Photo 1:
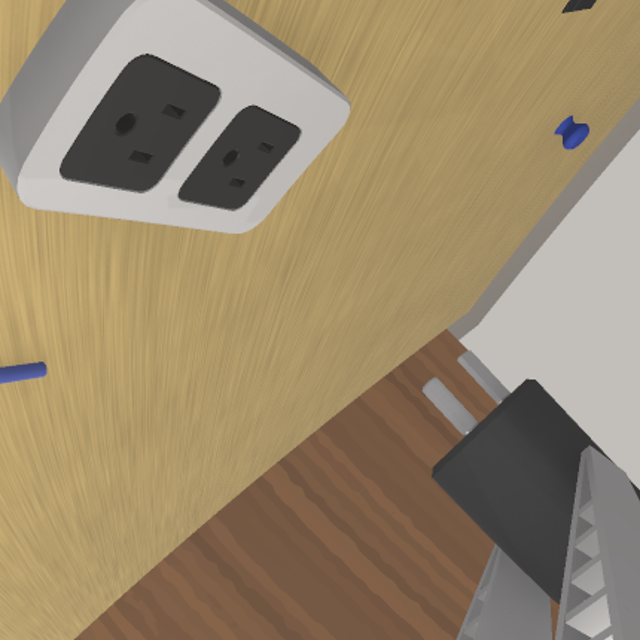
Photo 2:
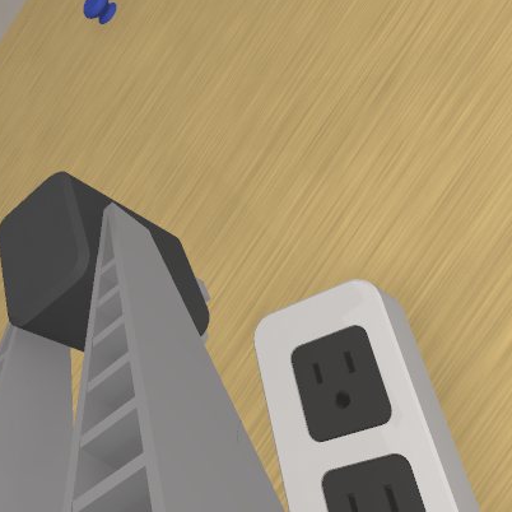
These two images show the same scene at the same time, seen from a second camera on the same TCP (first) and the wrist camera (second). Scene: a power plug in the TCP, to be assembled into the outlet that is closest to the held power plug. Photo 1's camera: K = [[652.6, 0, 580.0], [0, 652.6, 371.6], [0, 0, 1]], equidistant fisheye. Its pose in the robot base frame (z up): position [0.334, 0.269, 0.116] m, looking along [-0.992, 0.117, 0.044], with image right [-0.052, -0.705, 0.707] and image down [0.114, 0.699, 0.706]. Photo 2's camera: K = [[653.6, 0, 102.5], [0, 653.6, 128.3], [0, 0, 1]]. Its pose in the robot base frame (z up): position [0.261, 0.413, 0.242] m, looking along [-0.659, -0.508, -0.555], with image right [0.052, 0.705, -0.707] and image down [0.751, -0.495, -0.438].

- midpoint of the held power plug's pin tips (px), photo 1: [438, 376]
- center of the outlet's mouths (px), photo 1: [242, 162]
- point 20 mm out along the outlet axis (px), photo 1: [285, 209]
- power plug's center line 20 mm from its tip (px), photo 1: [495, 436]
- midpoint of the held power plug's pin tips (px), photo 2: [195, 319]
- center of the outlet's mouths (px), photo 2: [337, 382]
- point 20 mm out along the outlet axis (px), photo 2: [306, 368]
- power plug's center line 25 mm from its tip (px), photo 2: [136, 291]
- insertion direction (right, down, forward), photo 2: [0.71, 0.44, 0.56]
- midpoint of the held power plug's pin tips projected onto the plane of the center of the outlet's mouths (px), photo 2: [339, 383]
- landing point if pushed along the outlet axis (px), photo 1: [239, 164]

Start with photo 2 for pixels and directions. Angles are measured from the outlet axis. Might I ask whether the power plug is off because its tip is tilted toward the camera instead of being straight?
No

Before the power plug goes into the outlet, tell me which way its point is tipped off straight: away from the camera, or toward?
Away

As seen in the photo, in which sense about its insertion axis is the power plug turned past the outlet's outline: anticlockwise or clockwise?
anticlockwise

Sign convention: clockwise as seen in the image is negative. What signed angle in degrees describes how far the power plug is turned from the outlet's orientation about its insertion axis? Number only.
13
